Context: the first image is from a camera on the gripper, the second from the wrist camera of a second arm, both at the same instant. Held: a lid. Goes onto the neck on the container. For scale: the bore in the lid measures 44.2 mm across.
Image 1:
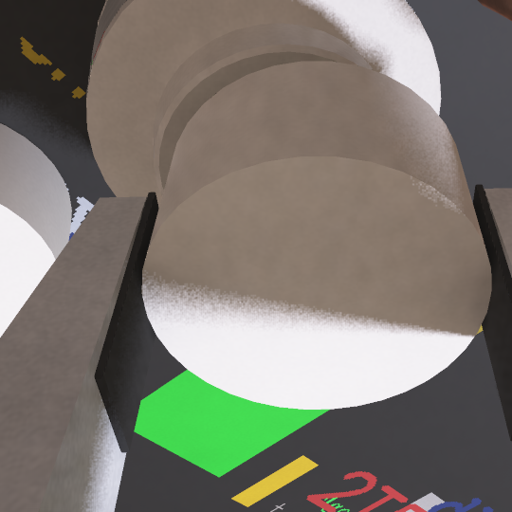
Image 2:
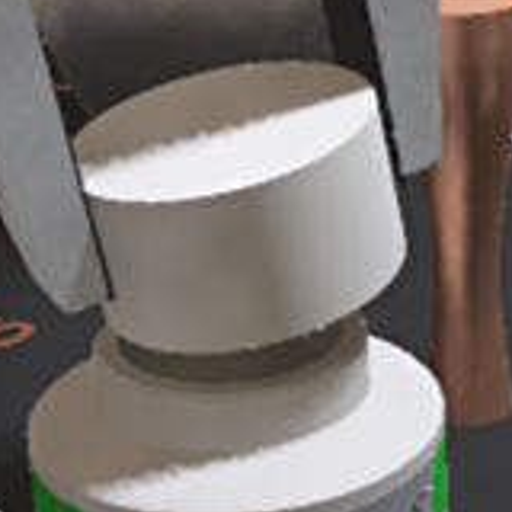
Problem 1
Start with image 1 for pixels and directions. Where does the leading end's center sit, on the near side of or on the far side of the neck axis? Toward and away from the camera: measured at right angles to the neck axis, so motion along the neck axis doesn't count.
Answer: Far side
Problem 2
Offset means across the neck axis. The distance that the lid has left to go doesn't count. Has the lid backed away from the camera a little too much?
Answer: Yes
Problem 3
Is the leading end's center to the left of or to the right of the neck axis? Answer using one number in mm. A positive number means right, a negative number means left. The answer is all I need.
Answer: 4.3
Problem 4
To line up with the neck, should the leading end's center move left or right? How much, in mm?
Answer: 4.3 mm left
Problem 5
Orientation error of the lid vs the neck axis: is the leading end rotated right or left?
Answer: Right
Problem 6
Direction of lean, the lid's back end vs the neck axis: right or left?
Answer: Left
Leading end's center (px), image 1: [317, 195]
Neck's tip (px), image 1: [282, 165]
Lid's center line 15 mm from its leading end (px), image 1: [317, 254]
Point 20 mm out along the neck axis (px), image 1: [300, 235]
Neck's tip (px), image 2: [230, 332]
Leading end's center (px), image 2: [254, 272]
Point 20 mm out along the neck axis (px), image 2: [221, 214]
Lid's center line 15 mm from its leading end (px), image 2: [233, 187]
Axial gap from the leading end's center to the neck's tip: 9.4 mm
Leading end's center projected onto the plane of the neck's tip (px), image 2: [257, 327]
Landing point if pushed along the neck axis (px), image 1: [307, 164]
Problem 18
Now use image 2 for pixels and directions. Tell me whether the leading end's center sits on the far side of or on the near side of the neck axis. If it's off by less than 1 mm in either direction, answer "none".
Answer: Far side
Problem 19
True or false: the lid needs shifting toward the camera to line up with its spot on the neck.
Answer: True
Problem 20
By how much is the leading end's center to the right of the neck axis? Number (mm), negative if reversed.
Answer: 4.4
